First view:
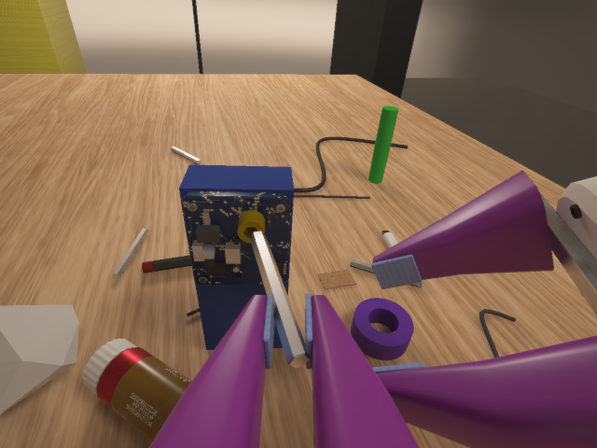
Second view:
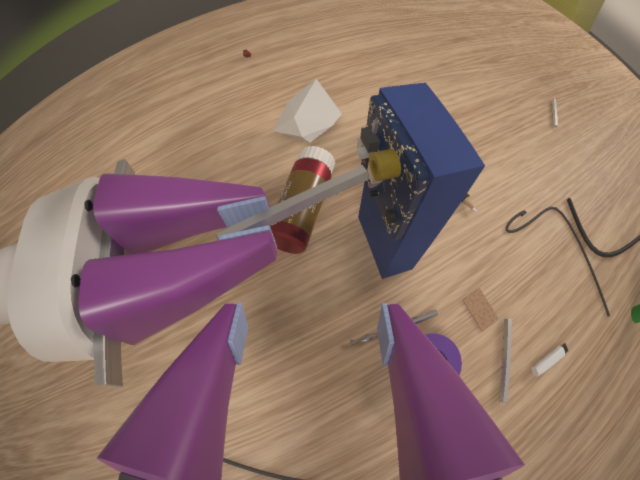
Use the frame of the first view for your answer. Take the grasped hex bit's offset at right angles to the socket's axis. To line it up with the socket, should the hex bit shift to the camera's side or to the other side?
the other side
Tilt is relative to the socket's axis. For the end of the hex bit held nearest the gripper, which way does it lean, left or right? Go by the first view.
right
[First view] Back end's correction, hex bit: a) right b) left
b
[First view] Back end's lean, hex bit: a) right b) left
a
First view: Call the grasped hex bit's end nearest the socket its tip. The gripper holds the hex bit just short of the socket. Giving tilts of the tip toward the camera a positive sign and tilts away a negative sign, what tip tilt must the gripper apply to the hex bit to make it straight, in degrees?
+2°
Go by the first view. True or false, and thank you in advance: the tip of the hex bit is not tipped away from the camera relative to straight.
False
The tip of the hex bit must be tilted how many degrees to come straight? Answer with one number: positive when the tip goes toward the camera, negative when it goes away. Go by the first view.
+2°
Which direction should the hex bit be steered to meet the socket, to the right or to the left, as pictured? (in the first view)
It should be steered to the left.
